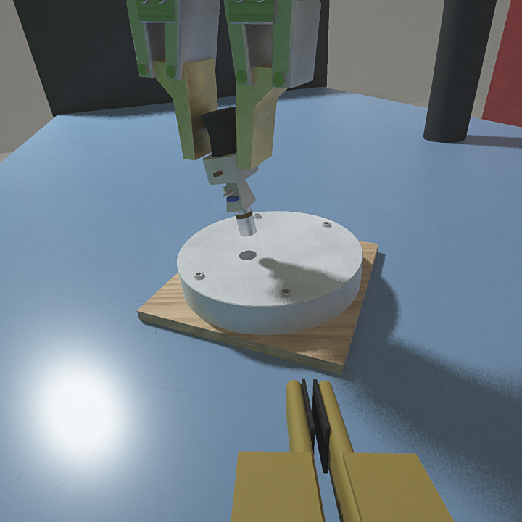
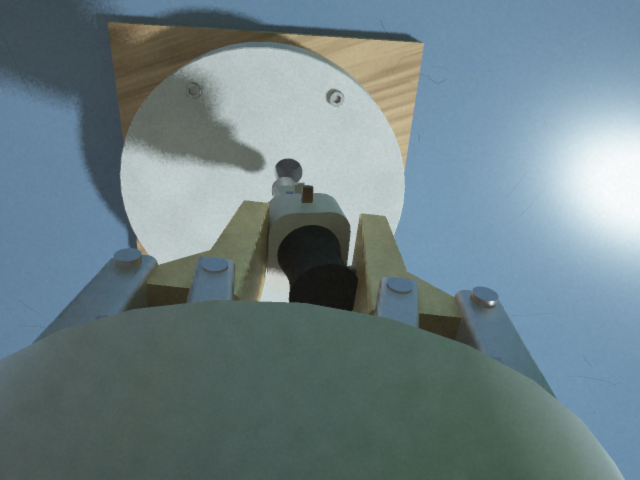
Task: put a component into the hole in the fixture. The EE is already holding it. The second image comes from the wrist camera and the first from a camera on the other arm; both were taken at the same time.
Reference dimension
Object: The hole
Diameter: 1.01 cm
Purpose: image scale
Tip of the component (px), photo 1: [248, 233]
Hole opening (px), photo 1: [247, 255]
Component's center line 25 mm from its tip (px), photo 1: [237, 187]
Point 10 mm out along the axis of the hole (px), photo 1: [246, 238]
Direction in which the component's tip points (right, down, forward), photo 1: [0.21, 0.87, 0.45]
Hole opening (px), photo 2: [288, 172]
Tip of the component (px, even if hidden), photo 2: [284, 189]
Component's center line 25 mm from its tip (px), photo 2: [297, 222]
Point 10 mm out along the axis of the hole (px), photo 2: [287, 182]
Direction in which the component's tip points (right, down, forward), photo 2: [-0.21, -0.48, 0.85]
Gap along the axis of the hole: 12.9 mm
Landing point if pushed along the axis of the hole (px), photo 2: [285, 175]
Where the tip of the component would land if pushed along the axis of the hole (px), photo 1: [250, 254]
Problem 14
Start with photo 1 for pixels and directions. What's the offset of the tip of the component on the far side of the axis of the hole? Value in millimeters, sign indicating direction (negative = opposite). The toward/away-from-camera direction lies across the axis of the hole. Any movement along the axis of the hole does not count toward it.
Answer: 0.7
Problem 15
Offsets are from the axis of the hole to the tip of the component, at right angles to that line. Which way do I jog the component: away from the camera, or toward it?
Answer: toward
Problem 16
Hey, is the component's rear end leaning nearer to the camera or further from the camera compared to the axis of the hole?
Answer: Further
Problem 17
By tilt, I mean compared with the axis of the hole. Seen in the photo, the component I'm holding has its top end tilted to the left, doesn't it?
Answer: Yes
